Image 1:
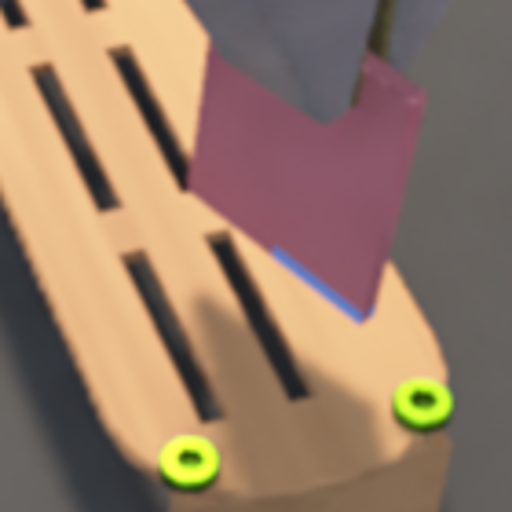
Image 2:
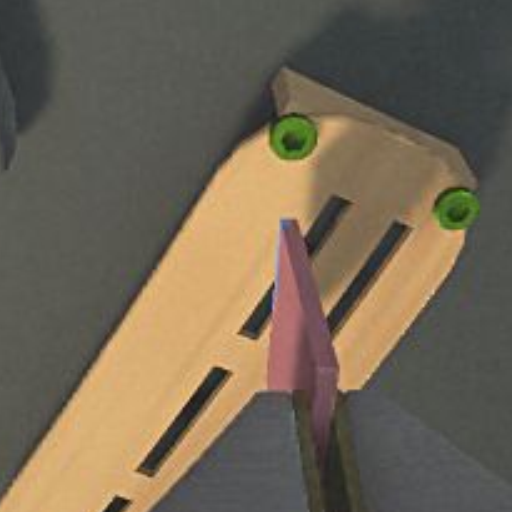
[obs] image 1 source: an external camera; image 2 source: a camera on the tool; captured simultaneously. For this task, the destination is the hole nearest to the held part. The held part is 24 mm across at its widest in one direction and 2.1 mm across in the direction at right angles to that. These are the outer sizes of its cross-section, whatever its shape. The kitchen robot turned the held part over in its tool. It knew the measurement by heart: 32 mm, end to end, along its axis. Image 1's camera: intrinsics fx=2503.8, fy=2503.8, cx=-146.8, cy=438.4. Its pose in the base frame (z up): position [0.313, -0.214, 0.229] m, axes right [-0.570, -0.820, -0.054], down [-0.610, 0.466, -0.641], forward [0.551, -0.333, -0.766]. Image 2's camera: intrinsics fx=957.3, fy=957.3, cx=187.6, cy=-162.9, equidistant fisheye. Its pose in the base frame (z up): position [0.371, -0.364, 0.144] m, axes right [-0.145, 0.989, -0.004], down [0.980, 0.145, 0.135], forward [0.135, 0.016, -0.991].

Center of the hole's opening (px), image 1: (258, 312)
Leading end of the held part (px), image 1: (278, 253)
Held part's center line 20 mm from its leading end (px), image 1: (303, 117)
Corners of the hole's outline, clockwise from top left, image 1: (201, 234), (228, 227), (318, 395), (289, 403)
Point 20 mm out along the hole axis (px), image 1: (272, 173)
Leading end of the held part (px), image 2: (281, 302)
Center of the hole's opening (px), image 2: (293, 271)
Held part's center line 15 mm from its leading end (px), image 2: (295, 369)
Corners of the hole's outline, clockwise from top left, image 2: (332, 193), (353, 202), (256, 341), (236, 333)
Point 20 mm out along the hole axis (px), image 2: (309, 365)
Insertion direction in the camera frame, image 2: [0.00, -0.14, 0.99]
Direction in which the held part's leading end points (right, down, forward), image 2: [-0.02, -0.06, 1.00]
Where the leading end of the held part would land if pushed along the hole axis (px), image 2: (276, 270)
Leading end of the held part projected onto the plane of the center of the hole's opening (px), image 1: (273, 302)
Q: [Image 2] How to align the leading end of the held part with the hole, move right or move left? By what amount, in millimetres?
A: Right, 2 mm
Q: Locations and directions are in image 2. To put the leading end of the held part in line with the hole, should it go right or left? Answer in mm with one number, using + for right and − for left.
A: 2
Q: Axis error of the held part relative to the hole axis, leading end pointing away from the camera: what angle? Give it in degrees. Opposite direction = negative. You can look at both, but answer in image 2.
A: 4
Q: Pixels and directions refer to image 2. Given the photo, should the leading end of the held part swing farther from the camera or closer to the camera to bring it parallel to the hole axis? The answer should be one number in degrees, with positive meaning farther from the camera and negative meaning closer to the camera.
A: -4
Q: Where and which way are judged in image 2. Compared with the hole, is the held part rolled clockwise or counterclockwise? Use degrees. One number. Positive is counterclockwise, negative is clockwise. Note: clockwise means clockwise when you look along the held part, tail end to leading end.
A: 25
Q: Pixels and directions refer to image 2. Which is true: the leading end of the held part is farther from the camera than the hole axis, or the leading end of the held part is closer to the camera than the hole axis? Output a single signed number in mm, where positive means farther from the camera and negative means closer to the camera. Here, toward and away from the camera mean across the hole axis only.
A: -1
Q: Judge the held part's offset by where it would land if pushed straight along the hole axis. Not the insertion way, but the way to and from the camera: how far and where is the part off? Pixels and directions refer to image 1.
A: 2 mm too far from the camera
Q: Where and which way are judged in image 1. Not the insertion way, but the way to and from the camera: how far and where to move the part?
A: 2 mm closer to the camera
